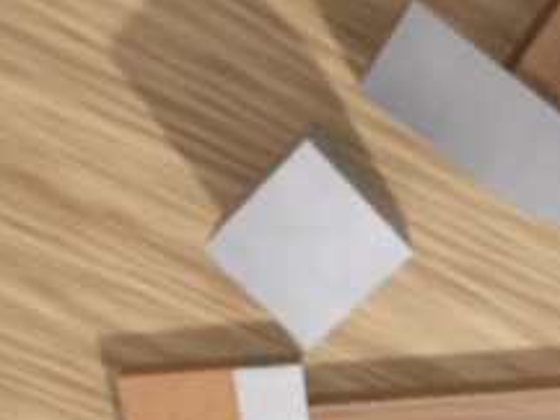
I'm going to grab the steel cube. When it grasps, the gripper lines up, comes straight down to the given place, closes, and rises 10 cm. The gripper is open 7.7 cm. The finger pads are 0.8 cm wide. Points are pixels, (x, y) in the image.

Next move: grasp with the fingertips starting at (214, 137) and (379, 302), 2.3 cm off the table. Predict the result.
It's held firmly, and lifts cleanly.
